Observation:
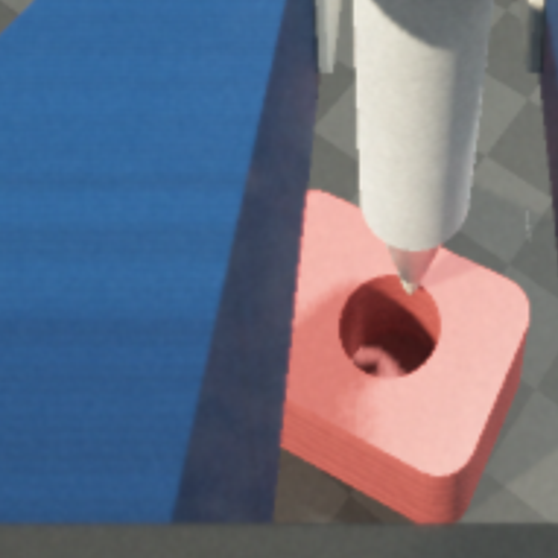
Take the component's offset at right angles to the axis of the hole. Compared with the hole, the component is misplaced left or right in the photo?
Right
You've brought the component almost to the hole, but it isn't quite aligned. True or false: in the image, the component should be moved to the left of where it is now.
True
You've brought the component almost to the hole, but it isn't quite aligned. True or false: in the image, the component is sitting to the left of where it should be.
False
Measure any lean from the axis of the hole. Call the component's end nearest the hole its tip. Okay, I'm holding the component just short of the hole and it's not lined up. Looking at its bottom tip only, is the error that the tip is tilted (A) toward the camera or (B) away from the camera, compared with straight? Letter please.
B
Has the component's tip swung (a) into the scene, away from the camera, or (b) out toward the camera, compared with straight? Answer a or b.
a
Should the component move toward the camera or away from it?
toward
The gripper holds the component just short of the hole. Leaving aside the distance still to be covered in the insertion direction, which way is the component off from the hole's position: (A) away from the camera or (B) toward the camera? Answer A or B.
A
